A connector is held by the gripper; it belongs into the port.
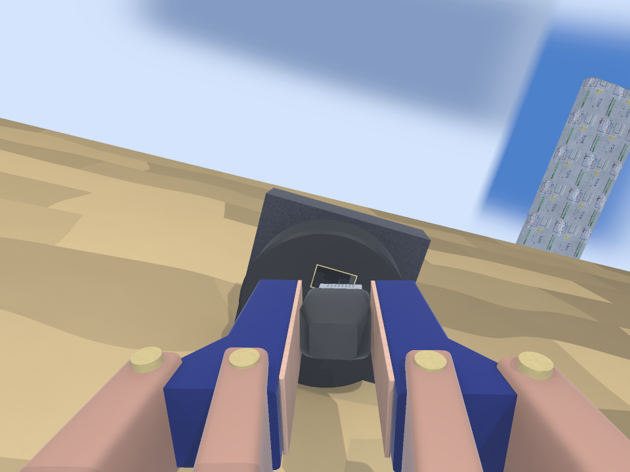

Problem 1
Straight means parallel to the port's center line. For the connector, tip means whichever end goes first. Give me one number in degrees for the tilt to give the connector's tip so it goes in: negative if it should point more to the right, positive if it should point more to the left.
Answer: +2°
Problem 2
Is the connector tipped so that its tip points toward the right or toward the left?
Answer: Its tip points toward the right.
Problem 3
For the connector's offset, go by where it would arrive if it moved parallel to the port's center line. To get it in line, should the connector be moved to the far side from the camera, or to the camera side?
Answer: To the camera side, 1.3 mm.
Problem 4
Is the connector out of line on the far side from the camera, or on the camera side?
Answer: On the far side from the camera, 1.3 mm.
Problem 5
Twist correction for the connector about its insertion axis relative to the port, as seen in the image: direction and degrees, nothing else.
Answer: clockwise 16°
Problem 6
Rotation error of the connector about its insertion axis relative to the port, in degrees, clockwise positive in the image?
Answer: -16
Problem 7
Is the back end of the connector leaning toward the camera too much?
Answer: Yes
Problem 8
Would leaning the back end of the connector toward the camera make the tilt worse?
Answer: Yes
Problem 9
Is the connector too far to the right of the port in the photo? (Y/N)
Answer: Y
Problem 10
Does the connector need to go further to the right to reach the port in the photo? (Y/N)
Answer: N
